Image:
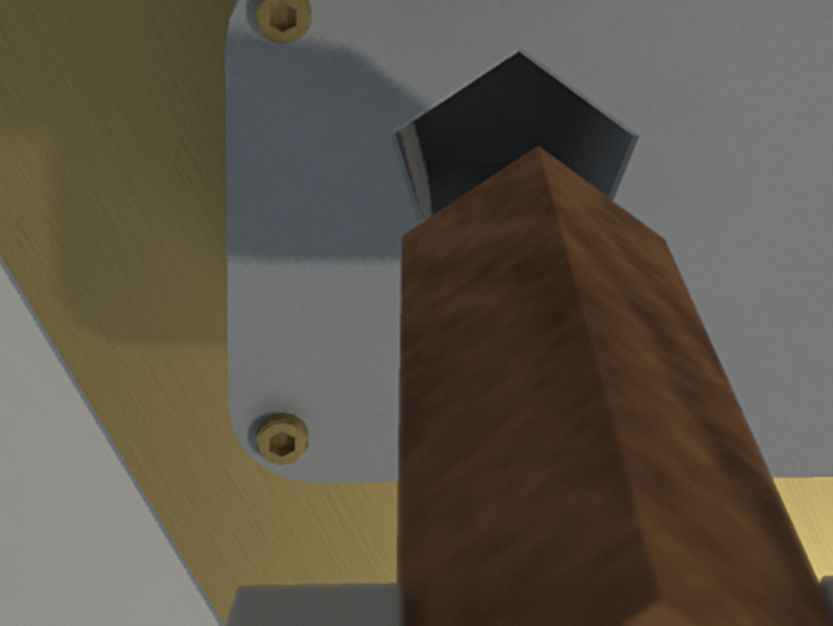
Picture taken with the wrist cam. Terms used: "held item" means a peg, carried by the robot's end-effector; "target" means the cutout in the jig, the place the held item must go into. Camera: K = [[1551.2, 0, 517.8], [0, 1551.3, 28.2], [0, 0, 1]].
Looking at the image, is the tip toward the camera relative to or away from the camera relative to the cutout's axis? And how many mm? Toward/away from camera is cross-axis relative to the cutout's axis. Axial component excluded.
0.7 mm away
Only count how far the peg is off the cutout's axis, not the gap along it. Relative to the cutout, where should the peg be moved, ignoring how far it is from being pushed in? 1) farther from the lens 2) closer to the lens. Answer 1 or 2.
2
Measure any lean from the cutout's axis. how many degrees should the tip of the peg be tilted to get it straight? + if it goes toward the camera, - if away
+3.0°
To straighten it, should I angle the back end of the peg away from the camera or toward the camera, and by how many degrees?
Away from the camera, 3.0 degrees
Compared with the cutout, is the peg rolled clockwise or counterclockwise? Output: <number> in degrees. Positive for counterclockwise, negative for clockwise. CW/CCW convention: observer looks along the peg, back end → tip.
0.0
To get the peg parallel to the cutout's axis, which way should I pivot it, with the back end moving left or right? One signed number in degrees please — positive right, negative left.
0.5
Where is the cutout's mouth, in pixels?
(513, 172)
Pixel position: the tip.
(532, 278)
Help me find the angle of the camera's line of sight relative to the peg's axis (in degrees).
22.6
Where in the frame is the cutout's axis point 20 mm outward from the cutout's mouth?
(533, 256)
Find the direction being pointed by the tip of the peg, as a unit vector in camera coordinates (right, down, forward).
[-0.07, -0.23, 0.97]
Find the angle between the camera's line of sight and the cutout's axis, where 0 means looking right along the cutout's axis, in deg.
21.7
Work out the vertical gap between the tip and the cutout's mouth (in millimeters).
22.6
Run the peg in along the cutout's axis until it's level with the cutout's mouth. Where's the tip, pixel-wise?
(510, 180)
